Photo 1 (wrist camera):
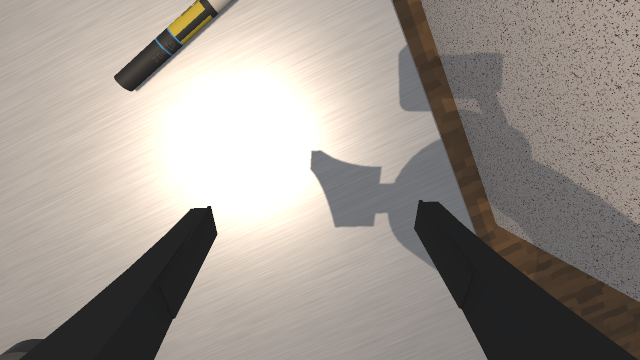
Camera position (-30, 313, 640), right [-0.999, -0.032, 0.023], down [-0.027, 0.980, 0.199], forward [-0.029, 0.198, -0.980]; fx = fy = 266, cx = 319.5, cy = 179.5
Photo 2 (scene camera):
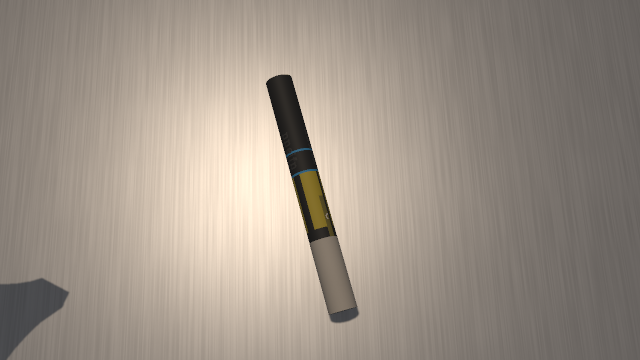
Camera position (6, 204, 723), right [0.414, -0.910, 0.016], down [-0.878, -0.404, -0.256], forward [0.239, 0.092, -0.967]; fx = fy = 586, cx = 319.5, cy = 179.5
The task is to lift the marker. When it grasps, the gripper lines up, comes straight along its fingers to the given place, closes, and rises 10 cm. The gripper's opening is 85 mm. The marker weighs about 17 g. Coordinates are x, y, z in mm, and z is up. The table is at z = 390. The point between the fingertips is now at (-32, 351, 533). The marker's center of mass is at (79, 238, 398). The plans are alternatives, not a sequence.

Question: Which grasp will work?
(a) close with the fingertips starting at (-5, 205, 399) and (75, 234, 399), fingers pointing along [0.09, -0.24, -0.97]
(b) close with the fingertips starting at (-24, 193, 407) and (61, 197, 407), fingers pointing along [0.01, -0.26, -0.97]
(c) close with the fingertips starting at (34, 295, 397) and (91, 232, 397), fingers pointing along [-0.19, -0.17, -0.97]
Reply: (c)

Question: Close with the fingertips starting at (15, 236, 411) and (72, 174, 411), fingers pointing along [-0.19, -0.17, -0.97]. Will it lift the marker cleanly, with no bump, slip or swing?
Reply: No.

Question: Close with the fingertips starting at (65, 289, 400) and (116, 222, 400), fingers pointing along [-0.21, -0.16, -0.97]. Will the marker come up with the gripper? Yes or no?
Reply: Yes

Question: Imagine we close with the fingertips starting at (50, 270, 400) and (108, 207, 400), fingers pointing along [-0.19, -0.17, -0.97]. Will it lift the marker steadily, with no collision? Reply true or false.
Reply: true

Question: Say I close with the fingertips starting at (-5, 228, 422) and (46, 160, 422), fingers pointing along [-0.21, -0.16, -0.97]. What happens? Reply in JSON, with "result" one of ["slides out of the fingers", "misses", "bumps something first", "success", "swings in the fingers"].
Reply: {"result": "misses"}

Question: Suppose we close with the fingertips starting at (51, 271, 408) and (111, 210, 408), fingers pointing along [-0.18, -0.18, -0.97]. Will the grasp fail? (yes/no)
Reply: yes
